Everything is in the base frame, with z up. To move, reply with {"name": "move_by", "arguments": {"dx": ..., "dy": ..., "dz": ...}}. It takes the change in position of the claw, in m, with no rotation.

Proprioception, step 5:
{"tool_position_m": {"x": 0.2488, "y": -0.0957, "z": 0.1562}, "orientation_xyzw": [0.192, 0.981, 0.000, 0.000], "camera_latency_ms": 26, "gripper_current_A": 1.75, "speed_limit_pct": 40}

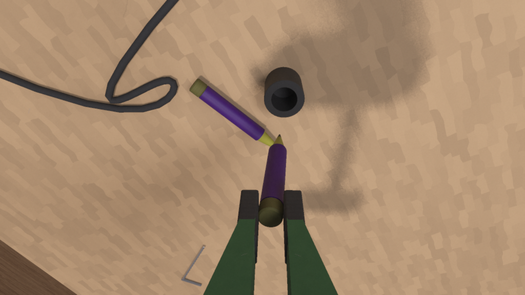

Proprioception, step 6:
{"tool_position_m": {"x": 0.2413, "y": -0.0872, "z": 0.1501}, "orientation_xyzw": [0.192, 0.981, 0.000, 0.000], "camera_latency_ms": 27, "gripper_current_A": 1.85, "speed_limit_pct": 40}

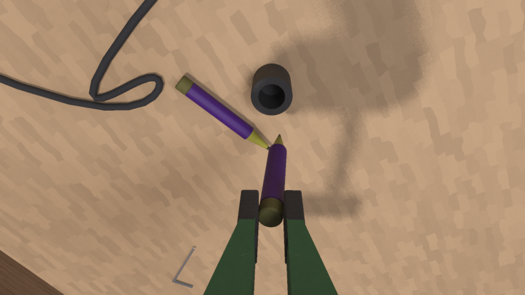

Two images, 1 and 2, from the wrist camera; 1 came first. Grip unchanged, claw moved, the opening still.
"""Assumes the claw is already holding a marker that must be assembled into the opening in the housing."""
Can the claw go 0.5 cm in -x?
{"name": "move_by", "arguments": {"dx": -0.0050, "dy": 0.0000, "dz": 0.0000}}
